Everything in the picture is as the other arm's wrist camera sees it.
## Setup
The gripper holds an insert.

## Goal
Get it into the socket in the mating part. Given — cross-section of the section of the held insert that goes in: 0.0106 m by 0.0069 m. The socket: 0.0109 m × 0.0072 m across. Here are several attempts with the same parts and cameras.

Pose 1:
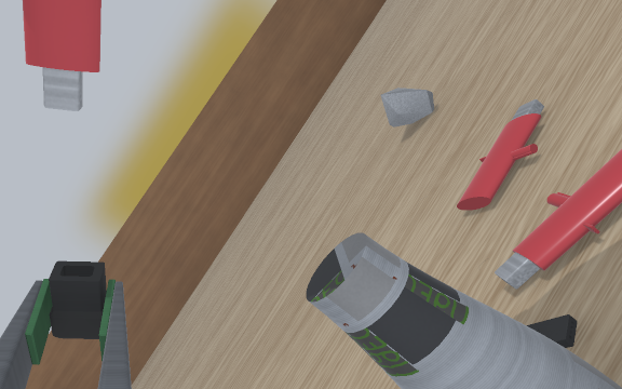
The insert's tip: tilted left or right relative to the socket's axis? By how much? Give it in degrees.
Left, 5°
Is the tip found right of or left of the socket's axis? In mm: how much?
Right, 1.1 mm
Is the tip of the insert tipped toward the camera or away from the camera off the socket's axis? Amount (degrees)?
0°
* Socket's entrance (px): (77, 270)
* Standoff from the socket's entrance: 49.1 mm

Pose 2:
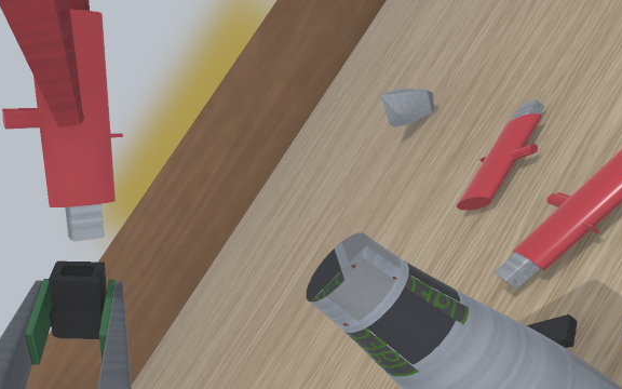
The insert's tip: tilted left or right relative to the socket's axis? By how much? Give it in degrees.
0°
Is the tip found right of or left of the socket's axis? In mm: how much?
Right, 4.0 mm
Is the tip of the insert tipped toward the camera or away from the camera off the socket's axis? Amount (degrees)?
Toward, 13°
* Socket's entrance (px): (77, 270)
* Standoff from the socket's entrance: 11.7 mm
